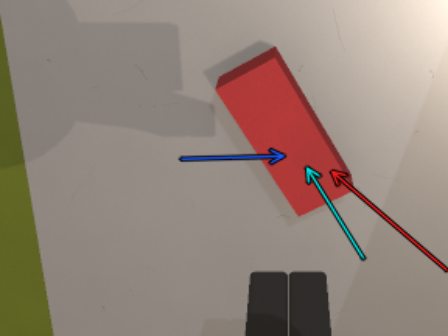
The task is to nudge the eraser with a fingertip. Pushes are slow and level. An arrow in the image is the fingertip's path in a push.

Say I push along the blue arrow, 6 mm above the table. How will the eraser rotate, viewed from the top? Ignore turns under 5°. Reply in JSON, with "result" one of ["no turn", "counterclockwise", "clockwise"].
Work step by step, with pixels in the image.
The push goes from (181, 159) to (283, 156).
In the image, it goes mostly right.
The center of mass is at (287, 134).
The push's line passes below the center of mass.
Pushing right, below the center of mass, turns it counterclockwise.
Answer: {"result": "counterclockwise"}
